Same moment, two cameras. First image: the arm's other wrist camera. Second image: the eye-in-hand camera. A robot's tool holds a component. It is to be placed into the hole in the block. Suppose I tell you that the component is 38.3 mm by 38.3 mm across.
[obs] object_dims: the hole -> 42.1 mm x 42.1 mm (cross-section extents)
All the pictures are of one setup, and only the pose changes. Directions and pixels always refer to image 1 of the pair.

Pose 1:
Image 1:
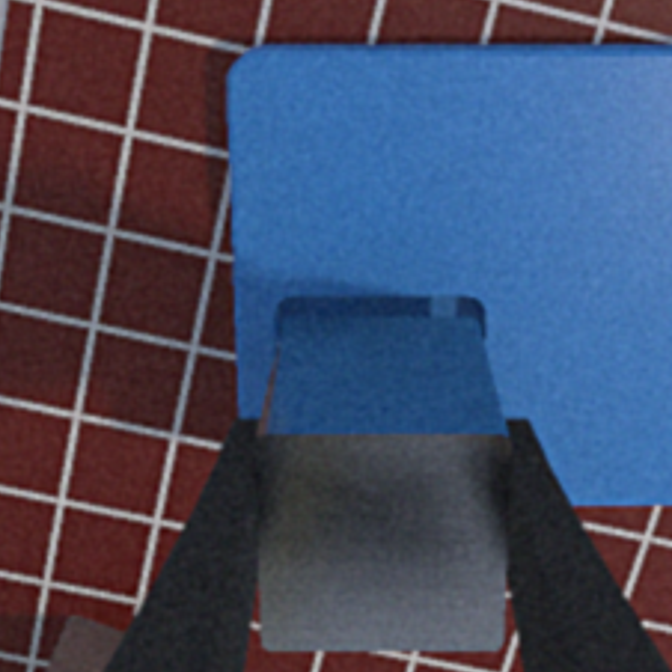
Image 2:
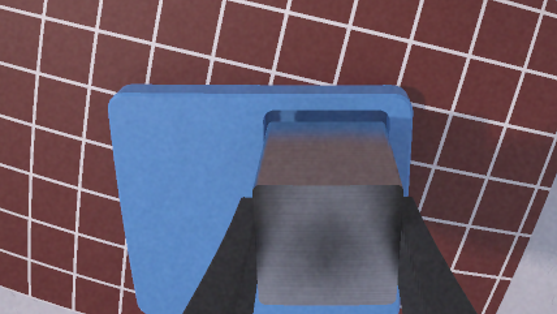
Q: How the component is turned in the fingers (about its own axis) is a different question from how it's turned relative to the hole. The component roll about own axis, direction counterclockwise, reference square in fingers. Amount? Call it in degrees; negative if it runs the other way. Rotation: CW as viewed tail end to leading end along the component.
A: 0
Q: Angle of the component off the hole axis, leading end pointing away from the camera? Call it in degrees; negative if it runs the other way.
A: 0
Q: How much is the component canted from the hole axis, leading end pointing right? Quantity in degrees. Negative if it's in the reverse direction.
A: 0
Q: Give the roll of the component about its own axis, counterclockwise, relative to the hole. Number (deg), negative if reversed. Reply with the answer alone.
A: 0
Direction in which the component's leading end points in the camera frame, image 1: [0.00, -0.25, 0.97]
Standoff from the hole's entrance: 5.7 mm

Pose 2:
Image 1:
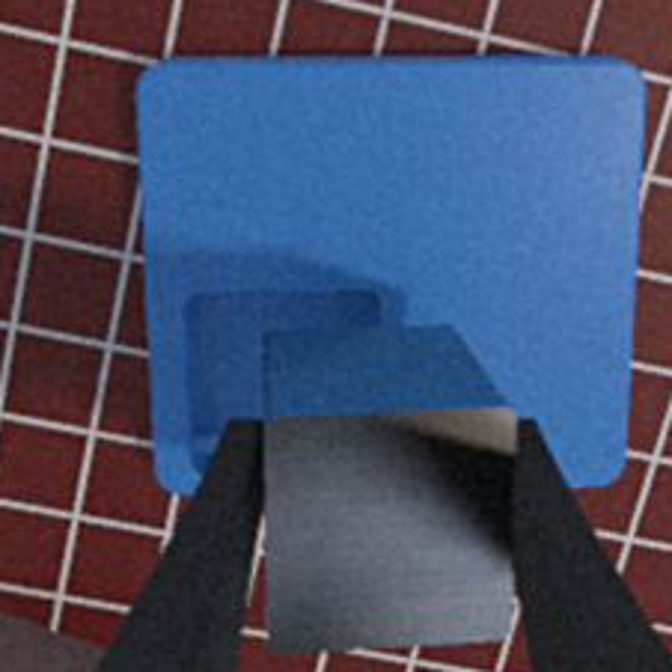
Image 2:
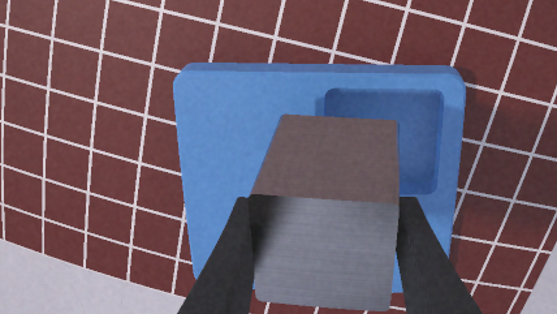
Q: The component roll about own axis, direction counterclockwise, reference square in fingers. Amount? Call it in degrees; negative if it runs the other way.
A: 0
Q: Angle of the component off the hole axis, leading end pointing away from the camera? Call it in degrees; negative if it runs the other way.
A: 5
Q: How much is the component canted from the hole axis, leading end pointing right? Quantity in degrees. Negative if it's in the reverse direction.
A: -4
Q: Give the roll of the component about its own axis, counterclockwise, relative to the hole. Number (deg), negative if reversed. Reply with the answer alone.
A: -1
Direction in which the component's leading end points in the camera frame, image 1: [-0.12, -0.14, 0.98]
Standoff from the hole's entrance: 19.1 mm

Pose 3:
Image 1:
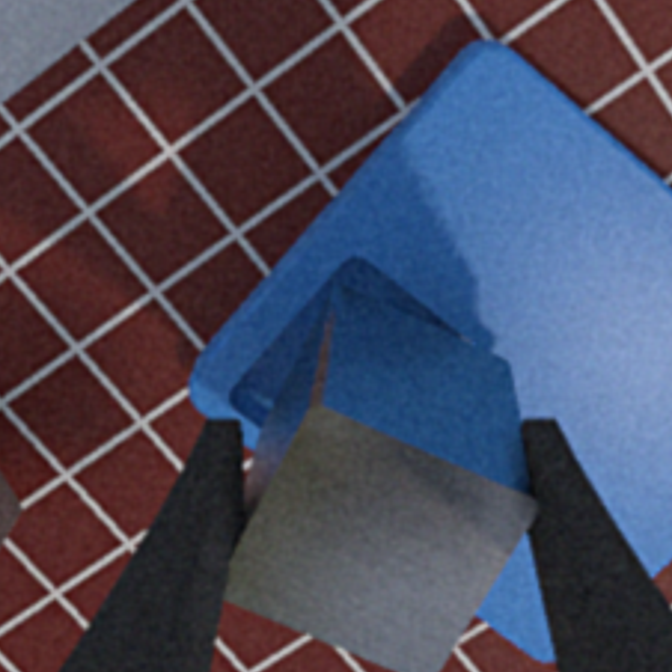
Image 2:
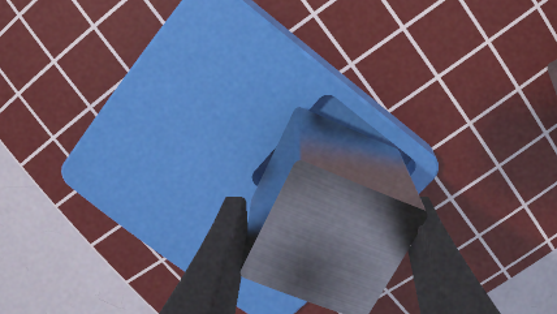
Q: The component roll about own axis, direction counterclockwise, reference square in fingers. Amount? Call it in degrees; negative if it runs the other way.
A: -25
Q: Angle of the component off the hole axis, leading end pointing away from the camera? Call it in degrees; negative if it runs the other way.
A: -2
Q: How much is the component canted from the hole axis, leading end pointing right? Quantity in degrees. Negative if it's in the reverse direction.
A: 2
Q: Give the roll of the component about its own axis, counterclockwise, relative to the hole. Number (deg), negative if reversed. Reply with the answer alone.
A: 15
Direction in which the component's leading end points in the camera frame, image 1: [0.04, -0.29, 0.96]
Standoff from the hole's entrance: 4.9 mm
